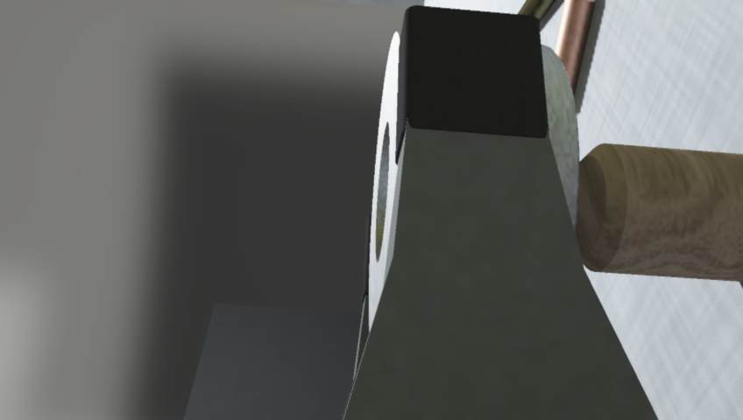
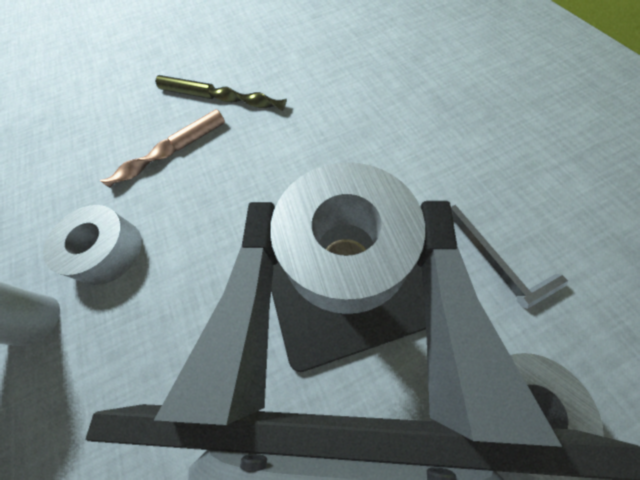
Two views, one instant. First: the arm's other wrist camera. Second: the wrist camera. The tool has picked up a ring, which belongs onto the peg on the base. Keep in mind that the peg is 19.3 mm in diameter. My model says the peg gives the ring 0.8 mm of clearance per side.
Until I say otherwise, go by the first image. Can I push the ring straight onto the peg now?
Yes. It's lined up and straight, so slide it straight on.
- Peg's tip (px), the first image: (584, 206)
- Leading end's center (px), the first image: (520, 202)
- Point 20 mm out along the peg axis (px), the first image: (451, 197)
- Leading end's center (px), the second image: (346, 250)
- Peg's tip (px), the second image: (345, 259)
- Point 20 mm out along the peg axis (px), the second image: (346, 237)
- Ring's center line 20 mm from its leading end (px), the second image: (346, 224)
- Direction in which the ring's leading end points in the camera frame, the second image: [0.08, 0.42, 0.91]
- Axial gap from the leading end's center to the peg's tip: 9.7 mm
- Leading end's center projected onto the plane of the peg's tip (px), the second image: (345, 259)
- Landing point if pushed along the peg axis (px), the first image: (584, 206)
